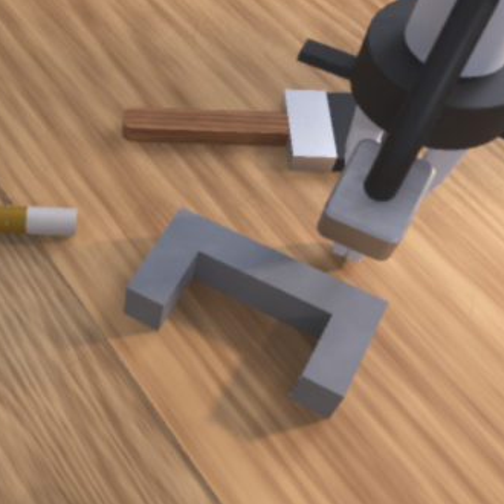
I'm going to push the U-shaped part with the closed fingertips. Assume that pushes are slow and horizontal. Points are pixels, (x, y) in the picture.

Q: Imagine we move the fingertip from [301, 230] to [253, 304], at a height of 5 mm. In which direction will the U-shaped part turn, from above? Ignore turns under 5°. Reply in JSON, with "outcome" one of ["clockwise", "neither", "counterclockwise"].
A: {"outcome": "neither"}

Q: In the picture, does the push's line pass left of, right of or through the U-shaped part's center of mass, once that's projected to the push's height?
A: Through it

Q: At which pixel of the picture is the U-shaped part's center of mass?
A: [257, 297]

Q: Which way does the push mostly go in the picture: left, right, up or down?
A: down
